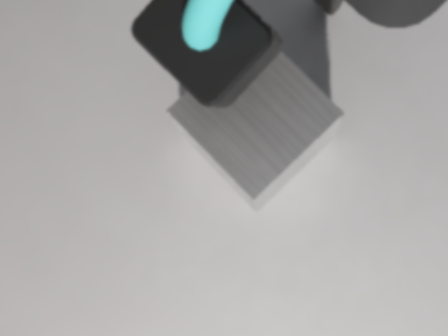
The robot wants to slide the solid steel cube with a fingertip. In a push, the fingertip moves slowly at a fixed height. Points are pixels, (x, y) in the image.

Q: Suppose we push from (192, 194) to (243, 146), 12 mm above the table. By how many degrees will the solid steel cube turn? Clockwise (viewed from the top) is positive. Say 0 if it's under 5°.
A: 0
